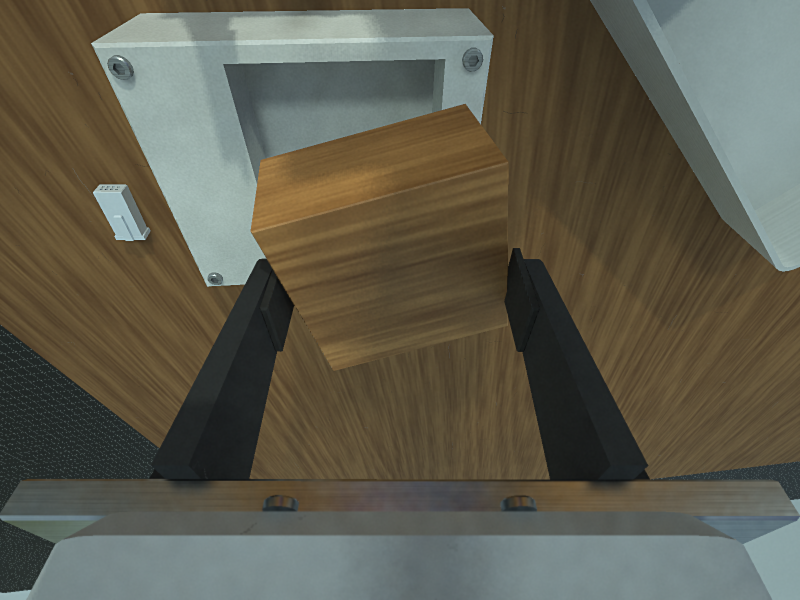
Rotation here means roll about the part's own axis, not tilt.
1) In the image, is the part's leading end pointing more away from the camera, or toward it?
away

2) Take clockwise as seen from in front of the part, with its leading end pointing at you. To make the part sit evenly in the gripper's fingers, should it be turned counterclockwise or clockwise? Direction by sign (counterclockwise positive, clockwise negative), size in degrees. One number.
11
